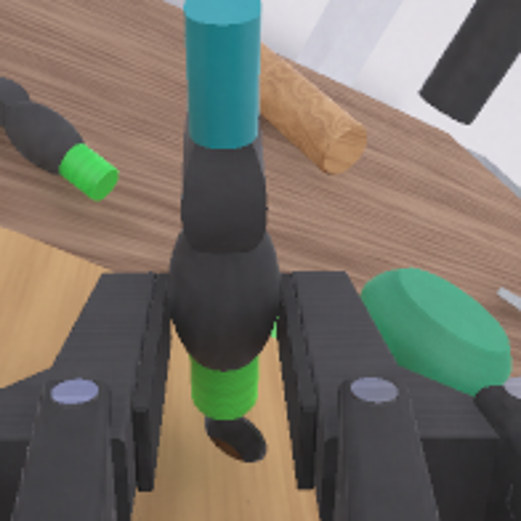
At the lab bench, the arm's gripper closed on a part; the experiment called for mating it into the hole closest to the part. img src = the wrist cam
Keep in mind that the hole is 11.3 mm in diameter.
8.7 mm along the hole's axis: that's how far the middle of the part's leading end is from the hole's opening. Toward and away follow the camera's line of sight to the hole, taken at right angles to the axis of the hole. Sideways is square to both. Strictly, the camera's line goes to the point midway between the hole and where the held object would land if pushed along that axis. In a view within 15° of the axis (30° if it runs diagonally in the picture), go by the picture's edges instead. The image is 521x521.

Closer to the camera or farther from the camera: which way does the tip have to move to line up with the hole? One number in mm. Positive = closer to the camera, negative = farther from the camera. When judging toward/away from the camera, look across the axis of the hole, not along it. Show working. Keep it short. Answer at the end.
Tip at [224, 394], hole at [236, 434]
Gap along the axis ≈ 8.7 mm
Pushed straight in, it lands at [200, 431]
Its miss has a component of 17.5 px closer to the camera
Scale that way ≈ 3.46 px/mm
Offset = 17.5 / 3.46 = 5.1 mm
Final answer: -5.1

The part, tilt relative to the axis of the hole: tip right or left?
Right

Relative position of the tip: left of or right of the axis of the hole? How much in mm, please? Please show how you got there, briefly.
Tip at [224, 394], hole at [236, 434]
Gap along the axis ≈ 8.7 mm
Pushed straight in, it lands at [200, 431]
Its miss has a component of 31.3 px left
Scale that way ≈ 5.91 px/mm
Offset = 31.3 / 5.91 = 5.3 mm
Final answer: Left, 5.3 mm

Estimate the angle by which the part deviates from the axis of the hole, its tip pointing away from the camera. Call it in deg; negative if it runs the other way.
24
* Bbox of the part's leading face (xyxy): [193, 370, 256, 420]
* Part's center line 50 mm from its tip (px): [223, 126]
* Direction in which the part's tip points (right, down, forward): [0.00, 0.70, 0.71]
